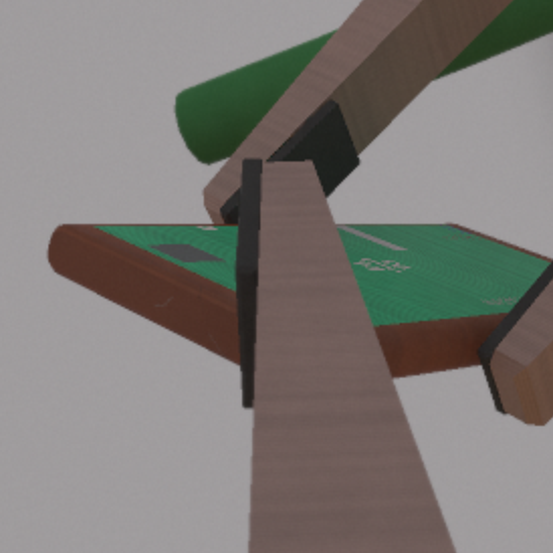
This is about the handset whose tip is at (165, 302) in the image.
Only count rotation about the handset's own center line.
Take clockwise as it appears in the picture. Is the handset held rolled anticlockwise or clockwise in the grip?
Anticlockwise

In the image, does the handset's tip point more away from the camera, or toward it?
Toward

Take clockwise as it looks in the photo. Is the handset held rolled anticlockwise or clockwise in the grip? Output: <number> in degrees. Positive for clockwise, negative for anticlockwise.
-5

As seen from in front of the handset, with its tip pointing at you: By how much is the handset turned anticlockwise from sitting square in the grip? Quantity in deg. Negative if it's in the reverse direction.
5
